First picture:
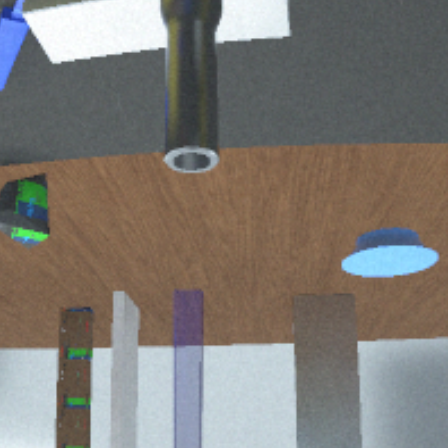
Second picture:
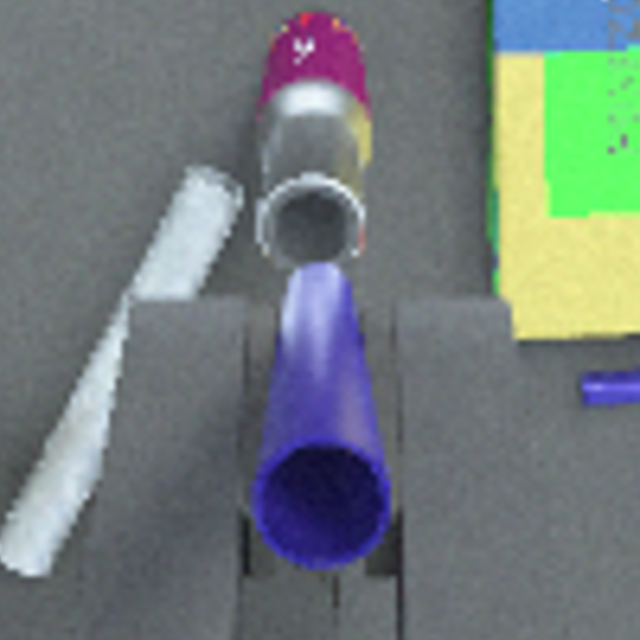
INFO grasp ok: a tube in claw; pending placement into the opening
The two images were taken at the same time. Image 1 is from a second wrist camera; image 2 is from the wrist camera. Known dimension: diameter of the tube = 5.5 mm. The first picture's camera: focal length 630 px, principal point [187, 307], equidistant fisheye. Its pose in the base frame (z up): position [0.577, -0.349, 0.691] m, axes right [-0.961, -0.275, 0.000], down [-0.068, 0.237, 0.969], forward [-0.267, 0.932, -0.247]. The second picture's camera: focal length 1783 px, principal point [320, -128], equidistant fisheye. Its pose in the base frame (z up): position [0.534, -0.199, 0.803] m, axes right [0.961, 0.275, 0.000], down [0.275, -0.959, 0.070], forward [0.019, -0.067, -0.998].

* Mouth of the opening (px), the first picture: [191, 161]
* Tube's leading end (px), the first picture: [188, 291]
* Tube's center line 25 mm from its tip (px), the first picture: [187, 428]
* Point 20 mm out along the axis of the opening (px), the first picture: [192, 259]
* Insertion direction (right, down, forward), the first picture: [0.00, -0.97, 0.25]
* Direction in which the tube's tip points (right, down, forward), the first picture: [0.00, -1.00, 0.05]
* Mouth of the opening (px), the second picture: [312, 229]
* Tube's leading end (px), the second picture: [319, 295]
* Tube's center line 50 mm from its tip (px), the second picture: [320, 386]
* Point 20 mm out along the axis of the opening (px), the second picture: [311, 290]
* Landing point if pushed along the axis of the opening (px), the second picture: [319, 216]
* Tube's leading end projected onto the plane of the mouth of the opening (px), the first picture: [188, 164]
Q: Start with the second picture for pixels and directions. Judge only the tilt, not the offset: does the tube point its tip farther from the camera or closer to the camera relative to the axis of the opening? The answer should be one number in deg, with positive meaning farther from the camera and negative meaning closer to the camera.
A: 12
